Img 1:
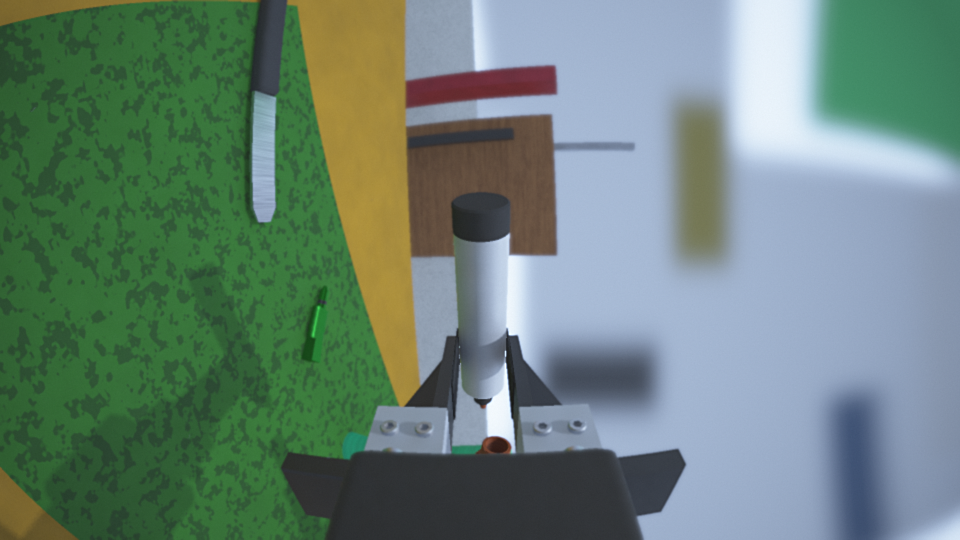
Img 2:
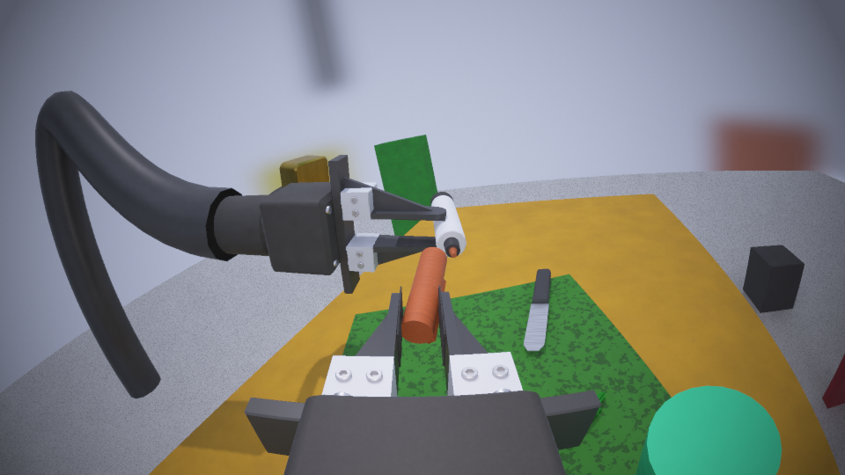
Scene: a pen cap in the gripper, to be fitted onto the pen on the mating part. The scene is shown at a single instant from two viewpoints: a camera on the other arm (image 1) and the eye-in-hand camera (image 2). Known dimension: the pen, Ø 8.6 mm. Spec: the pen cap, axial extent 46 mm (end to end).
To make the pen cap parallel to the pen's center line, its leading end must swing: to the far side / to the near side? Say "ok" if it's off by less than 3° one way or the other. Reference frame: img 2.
far side
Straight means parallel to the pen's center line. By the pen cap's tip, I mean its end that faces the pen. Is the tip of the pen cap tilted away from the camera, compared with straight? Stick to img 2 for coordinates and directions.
No
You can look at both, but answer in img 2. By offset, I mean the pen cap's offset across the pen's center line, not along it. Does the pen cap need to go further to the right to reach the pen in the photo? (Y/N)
Y
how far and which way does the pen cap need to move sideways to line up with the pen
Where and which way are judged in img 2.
10 mm right
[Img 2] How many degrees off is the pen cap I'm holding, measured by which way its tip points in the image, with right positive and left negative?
12°
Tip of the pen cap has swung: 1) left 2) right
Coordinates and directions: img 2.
2
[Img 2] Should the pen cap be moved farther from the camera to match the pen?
Yes
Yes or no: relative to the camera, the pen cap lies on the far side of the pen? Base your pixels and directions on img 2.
No
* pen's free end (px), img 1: (483, 406)
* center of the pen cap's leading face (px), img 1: (497, 445)
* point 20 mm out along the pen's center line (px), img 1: (483, 435)
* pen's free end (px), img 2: (454, 255)
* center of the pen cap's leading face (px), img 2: (433, 257)
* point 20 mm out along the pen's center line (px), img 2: (458, 275)
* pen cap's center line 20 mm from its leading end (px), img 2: (427, 285)
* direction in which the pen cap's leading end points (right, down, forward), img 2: [0.17, -0.55, 0.82]
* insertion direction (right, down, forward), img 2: [0.00, -0.43, 0.90]
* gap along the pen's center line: 13 mm
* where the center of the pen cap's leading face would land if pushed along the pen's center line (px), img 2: (432, 246)
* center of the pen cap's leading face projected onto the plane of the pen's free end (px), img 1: (497, 427)
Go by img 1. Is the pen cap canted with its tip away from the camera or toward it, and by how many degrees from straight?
Tip away from the camera, 11°
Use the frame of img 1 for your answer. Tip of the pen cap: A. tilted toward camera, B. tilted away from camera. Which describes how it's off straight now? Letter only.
B
